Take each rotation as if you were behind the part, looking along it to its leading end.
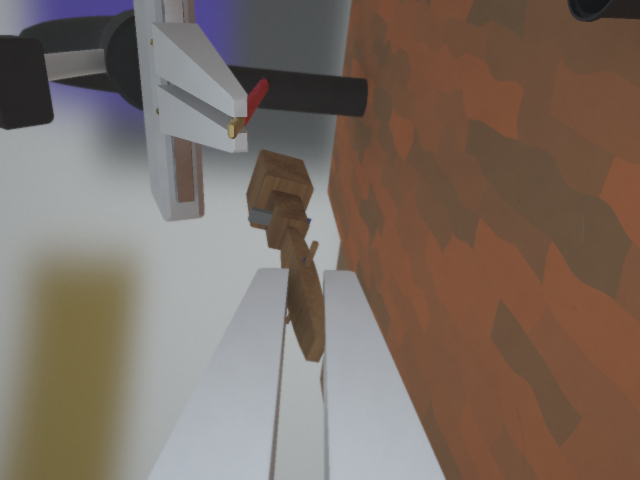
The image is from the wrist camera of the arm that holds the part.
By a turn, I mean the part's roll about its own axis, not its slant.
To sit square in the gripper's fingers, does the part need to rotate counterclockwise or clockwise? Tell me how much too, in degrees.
Counterclockwise, 18 degrees
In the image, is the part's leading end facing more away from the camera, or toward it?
Away
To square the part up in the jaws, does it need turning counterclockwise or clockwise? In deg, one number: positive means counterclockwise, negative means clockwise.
18
